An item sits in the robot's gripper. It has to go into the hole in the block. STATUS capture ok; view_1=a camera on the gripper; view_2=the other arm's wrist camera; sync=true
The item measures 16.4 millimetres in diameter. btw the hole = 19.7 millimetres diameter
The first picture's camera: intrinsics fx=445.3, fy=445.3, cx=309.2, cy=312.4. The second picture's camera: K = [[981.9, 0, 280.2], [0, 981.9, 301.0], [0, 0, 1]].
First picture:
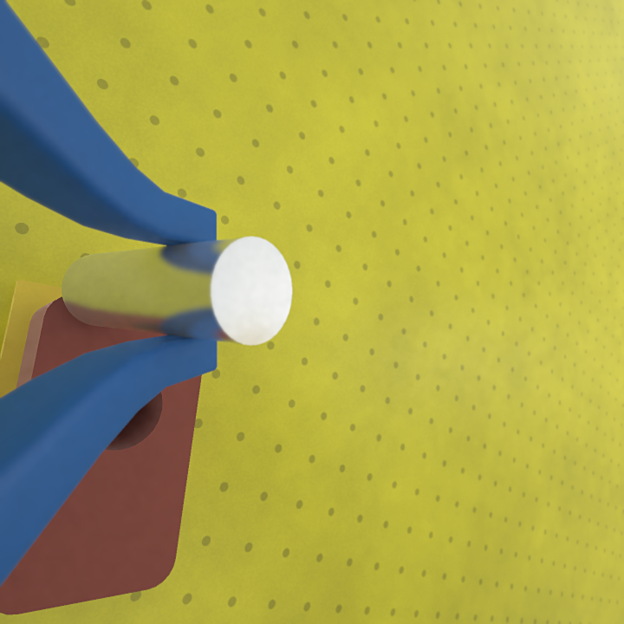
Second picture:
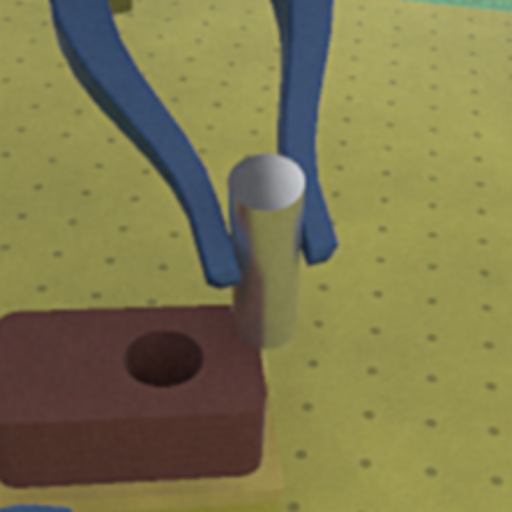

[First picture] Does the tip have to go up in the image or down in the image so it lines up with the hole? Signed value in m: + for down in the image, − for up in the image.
+0.027
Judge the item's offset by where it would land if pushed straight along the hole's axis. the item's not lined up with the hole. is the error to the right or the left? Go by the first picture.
to the left
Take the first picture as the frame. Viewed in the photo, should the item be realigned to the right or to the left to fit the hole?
Right
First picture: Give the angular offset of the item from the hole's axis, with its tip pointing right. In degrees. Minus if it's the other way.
-11
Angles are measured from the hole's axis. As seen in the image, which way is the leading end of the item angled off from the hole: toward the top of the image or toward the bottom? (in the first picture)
top
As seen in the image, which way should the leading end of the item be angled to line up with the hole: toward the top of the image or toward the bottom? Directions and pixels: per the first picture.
bottom
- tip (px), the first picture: (100, 290)
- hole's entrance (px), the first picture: (121, 407)
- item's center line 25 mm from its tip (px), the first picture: (159, 290)
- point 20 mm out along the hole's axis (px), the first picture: (149, 416)
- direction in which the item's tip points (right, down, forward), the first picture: [-0.76, -0.04, 0.65]
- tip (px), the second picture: (265, 322)
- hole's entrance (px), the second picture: (163, 358)
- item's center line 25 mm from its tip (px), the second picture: (265, 261)
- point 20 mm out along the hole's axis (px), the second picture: (162, 296)
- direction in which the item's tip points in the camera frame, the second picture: [-0.02, 0.59, 0.81]
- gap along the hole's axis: 0.002 m
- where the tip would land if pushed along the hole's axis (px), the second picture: (264, 328)
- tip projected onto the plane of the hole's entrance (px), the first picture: (98, 290)
